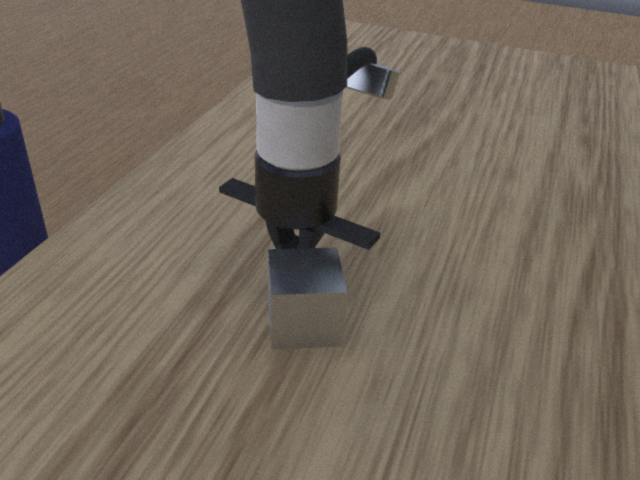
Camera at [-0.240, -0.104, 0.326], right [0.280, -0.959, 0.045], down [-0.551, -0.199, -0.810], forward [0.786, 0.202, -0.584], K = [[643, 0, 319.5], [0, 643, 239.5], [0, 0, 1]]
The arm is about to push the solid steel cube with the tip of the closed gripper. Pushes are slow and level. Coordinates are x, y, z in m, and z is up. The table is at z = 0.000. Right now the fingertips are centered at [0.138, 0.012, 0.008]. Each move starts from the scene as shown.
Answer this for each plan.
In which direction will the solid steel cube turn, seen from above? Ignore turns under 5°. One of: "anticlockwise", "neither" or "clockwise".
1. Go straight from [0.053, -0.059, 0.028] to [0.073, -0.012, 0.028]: clockwise
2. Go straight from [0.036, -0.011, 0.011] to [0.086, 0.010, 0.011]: clockwise
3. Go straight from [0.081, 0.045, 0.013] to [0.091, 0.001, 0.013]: neither
